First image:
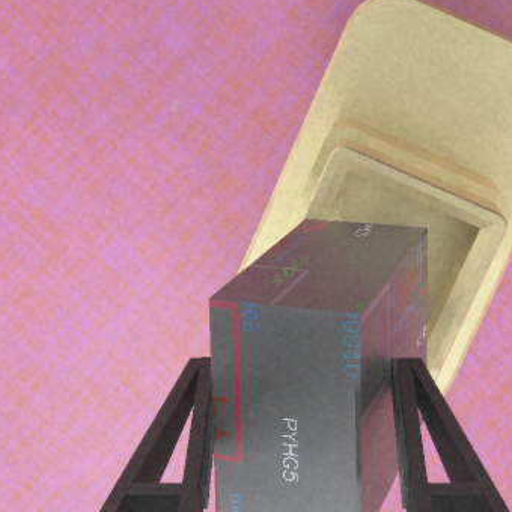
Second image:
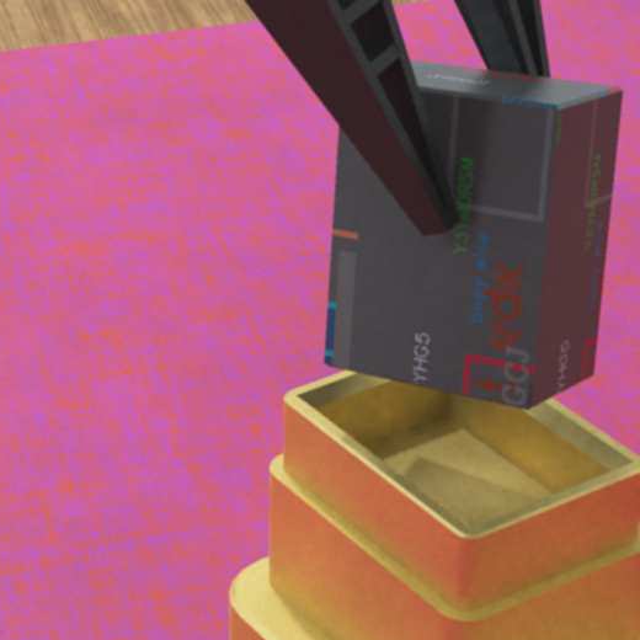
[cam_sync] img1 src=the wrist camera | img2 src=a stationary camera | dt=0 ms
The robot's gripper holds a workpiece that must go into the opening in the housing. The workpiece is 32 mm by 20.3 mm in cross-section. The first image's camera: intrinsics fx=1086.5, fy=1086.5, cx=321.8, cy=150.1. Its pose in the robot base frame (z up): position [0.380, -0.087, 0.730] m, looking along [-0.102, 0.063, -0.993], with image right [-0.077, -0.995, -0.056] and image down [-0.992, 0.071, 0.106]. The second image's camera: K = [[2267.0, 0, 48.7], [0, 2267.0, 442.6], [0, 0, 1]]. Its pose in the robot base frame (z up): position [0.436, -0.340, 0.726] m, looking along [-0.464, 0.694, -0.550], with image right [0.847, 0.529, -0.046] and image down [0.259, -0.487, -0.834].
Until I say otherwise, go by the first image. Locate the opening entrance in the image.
(371, 296)
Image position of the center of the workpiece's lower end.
(366, 316)
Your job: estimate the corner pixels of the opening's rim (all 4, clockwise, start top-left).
(347, 171), (481, 230), (393, 419), (263, 361)
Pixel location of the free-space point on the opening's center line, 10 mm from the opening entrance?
(370, 311)
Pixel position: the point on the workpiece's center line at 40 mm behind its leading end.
(287, 420)
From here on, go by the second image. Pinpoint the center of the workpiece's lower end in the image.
(458, 372)
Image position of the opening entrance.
(460, 427)
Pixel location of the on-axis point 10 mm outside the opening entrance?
(463, 368)
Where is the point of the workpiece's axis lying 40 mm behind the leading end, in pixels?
(481, 90)
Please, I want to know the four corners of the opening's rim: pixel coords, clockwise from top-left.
(314, 397), (449, 348), (613, 459), (472, 516)
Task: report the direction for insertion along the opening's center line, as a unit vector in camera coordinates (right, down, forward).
[0.05, 0.83, 0.55]
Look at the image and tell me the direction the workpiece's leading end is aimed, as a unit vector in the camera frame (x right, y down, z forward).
[-0.02, 0.95, 0.32]
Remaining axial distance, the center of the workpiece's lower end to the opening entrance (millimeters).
9 mm
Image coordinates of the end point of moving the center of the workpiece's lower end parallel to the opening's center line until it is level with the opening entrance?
(454, 423)
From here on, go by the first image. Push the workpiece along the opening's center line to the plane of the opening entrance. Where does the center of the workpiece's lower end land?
(367, 303)
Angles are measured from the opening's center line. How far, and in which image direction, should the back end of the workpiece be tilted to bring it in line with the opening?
14° to the right
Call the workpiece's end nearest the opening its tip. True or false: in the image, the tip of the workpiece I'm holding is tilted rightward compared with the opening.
True
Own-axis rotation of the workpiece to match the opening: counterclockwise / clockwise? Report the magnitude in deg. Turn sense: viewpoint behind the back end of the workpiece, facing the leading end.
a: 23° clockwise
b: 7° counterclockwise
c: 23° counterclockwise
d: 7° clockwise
a
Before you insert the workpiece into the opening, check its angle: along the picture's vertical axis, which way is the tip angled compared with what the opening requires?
Up
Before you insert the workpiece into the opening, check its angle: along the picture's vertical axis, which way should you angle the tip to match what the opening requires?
Down
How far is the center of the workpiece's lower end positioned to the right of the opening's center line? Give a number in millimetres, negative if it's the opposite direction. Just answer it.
-1
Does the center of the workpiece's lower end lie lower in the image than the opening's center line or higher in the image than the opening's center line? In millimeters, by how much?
Lower, 1 mm
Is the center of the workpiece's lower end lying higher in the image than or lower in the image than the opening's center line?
Lower
